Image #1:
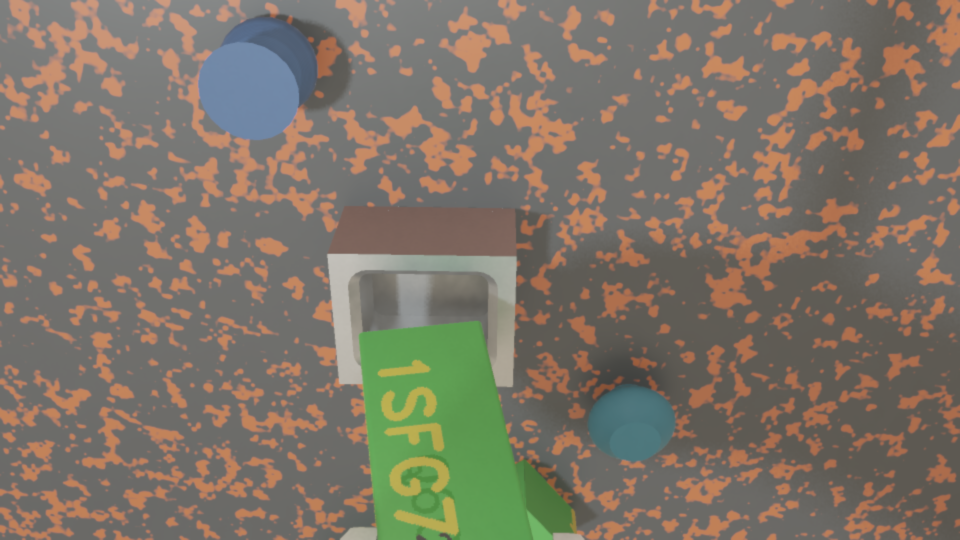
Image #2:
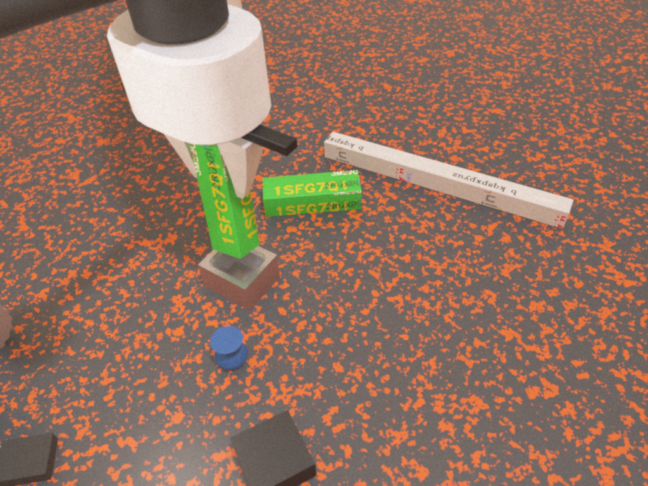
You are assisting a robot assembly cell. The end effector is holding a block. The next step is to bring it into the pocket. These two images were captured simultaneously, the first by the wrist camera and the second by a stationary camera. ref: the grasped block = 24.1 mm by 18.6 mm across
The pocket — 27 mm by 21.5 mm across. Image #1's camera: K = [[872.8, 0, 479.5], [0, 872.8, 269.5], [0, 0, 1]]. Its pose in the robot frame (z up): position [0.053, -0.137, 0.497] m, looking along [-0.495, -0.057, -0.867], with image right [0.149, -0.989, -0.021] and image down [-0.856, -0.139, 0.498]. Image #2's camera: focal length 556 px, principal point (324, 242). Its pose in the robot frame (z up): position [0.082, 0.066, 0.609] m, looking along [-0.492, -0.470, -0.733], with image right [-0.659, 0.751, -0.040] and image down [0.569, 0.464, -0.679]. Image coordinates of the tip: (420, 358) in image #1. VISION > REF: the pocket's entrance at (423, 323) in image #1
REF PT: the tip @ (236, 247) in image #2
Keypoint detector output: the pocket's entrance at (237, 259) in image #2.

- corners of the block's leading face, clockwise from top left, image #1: (358, 332), (481, 319), (478, 382), (363, 394)
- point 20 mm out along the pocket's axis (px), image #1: (416, 380)
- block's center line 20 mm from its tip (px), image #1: (433, 437)
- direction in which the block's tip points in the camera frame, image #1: [-0.17, -0.66, 0.73]
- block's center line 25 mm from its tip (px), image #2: (229, 211)
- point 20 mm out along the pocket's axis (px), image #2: (232, 238)
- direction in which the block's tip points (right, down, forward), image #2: [0.08, 0.86, 0.51]
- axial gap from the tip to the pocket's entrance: 10.5 mm
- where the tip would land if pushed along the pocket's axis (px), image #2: (238, 258)
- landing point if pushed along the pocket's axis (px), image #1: (424, 329)
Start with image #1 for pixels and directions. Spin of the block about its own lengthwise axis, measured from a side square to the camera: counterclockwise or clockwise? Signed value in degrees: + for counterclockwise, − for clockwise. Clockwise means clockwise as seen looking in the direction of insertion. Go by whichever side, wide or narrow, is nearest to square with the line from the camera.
-6
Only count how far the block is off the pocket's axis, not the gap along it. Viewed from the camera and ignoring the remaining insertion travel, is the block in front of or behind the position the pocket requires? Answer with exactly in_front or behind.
behind
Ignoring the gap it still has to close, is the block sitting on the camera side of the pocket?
No
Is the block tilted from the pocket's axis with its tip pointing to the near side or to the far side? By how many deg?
11 degrees to the near side
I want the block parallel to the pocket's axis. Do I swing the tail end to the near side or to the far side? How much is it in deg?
11 degrees to the near side
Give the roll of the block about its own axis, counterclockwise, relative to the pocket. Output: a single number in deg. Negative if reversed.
-1
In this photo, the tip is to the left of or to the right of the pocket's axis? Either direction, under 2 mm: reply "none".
none
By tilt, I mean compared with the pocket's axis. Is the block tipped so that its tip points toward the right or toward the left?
Its tip points toward the left.
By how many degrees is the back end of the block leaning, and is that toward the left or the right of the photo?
13°, toward the right.
